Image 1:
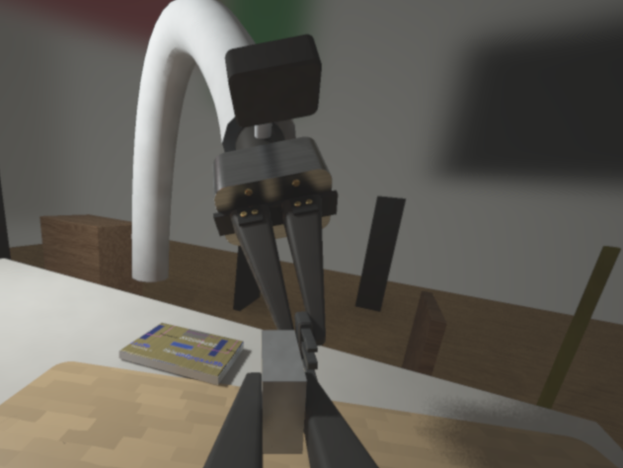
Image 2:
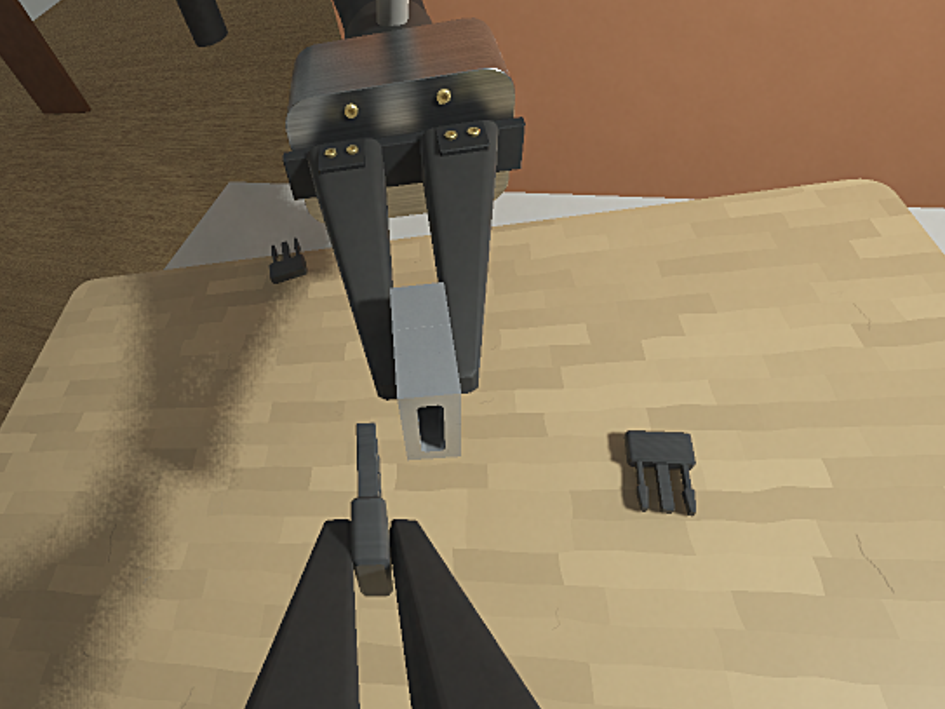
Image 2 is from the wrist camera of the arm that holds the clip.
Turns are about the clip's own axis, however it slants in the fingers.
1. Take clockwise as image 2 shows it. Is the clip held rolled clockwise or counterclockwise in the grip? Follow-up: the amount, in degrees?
7° counterclockwise

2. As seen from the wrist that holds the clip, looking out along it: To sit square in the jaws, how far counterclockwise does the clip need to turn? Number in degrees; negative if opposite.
-7

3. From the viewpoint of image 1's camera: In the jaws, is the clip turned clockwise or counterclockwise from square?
Clockwise
